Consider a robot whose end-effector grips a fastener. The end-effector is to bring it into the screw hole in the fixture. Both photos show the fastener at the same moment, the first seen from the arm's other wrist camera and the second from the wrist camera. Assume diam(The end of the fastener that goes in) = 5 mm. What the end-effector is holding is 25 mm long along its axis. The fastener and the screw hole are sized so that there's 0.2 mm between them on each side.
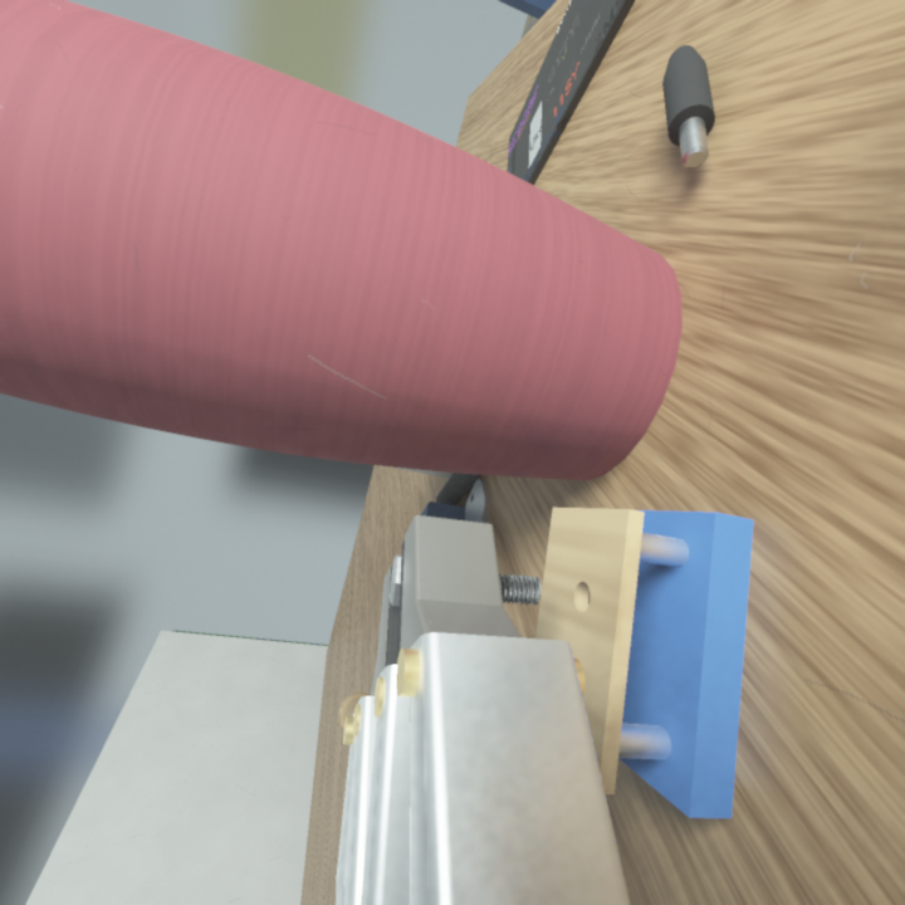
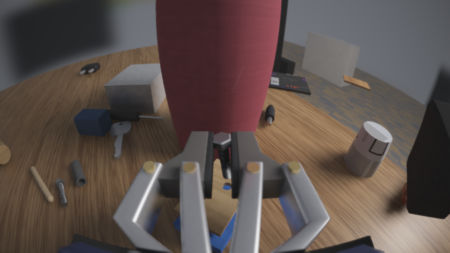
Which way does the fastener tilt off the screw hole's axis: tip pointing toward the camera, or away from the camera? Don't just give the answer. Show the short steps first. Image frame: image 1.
If it were straight, the fastener would be seen about 64° from end-on
It's seen about 72° from end-on
Its tail end leans 72 - 64 = 8° away from the camera, so its tip points toward the camera
So: toward
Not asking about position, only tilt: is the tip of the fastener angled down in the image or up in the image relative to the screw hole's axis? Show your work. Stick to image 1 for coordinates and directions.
Tip at [537, 591]
20 mm back along its center line: [423, 581]
If it were straight, that would be at [426, 576]
The difference has a component of 6.2 px down in the image
At about 6.22 px/mm, that's 6.2 / 6.22 = 1.0 mm
Its tail end leans asin(1.0 / 20) = 3° that way, so its tip points up in the image
So: up
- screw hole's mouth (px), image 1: [582, 596]
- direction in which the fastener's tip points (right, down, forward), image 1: [0.99, 0.11, 0.12]
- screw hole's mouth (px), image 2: [227, 186]
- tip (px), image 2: [227, 175]
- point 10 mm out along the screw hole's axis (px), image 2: [227, 174]
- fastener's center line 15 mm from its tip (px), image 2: [224, 154]
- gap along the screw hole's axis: 8.7 mm
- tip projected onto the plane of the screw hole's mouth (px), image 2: [226, 186]
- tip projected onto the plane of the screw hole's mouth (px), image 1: [581, 597]
